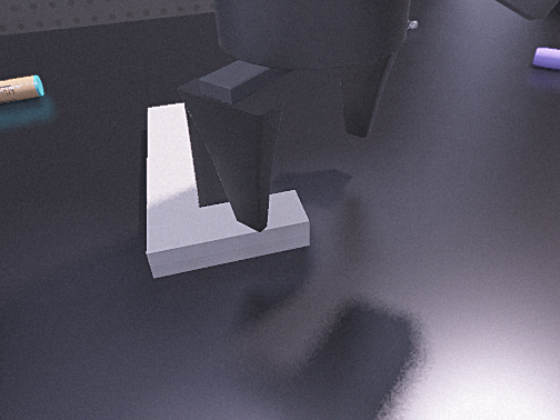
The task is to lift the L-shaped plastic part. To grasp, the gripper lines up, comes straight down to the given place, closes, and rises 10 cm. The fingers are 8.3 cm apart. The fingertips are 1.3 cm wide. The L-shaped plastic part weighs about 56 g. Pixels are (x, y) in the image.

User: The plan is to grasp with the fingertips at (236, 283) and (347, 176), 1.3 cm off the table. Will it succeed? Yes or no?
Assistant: No
